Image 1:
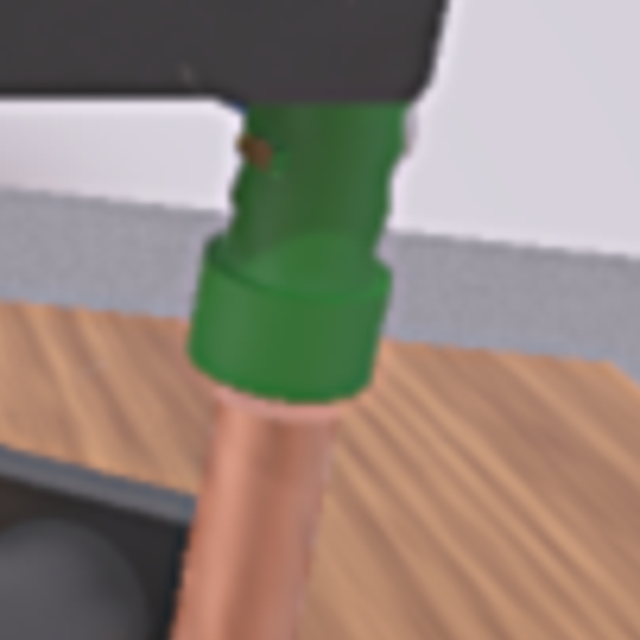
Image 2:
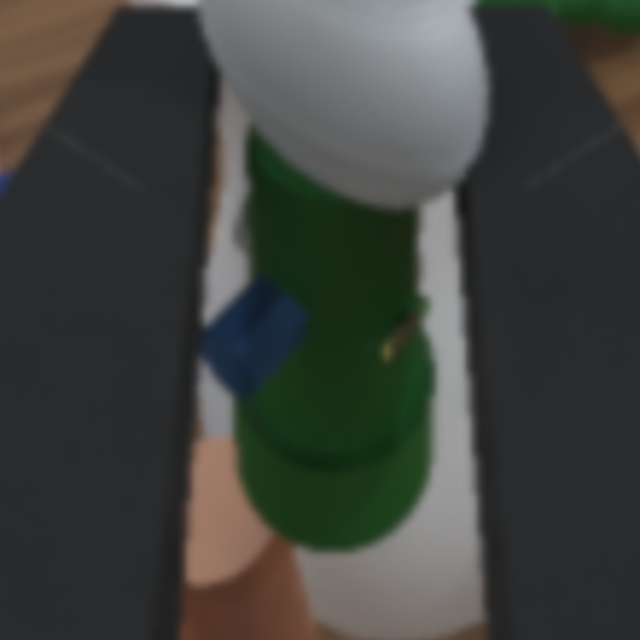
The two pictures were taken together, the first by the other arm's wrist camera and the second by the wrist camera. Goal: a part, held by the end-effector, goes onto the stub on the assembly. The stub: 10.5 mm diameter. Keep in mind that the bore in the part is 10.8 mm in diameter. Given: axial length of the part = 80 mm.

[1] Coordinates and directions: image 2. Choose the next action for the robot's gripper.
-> Tilt the part's back end 9° left, pivoting on its leading end. Move the part 9.9 mm left and 3.4 mm away from the camera. Then guide it straight on.
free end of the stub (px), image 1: (277, 402)
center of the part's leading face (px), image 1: (278, 364)
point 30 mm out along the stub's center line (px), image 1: (342, 47)
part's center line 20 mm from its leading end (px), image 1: (324, 125)
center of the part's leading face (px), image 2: (333, 447)
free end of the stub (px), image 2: (212, 507)
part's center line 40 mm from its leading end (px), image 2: (333, 38)
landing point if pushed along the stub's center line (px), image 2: (345, 497)
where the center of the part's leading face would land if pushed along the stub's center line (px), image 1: (265, 435)
